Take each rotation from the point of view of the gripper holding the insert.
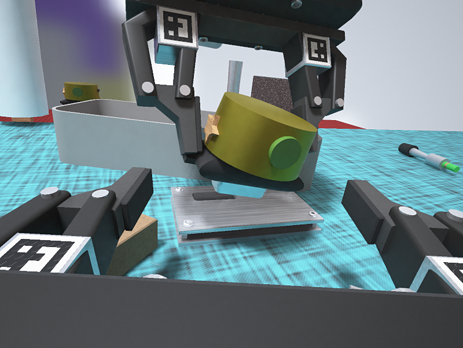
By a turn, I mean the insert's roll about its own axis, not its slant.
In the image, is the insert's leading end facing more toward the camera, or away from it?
away
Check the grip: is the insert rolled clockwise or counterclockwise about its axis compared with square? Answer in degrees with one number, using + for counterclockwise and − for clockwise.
-1
